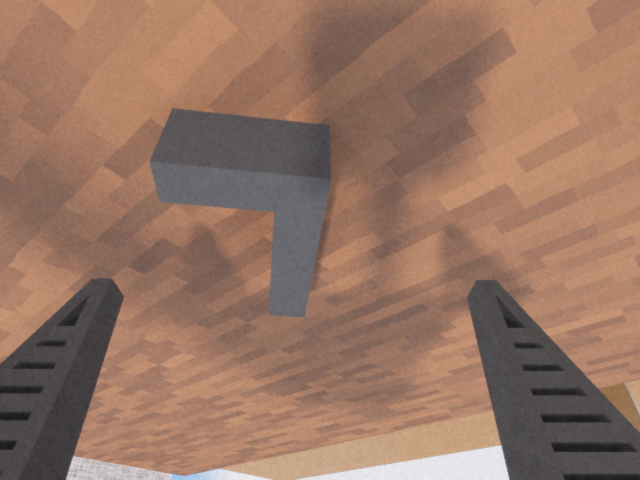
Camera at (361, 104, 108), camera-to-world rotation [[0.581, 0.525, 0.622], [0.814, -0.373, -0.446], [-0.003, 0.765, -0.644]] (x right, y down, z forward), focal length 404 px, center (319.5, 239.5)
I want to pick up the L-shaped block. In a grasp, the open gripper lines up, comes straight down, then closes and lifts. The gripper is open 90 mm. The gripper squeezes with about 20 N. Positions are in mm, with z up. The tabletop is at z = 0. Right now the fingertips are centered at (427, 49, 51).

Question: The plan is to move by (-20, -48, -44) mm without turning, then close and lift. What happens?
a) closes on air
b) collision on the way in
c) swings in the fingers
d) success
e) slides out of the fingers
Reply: b

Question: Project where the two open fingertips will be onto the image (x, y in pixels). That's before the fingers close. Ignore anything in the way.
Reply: (24, 198) and (285, 200)

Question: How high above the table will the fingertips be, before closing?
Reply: 7 mm

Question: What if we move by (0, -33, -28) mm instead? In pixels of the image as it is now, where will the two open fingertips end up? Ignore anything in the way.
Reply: (86, 249) and (354, 251)

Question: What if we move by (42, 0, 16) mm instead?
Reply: (228, 398) and (534, 399)
